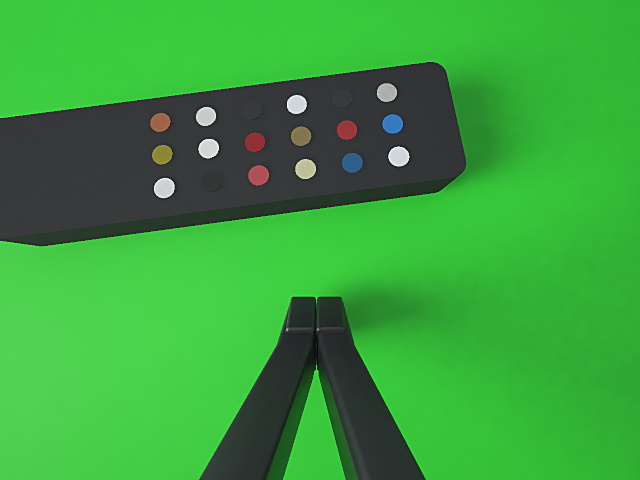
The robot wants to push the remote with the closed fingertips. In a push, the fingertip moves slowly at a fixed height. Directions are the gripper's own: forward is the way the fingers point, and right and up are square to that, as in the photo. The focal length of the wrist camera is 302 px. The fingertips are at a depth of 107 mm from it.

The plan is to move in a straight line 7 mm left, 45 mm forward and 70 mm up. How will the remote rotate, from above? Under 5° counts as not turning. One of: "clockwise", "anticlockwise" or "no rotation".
anticlockwise
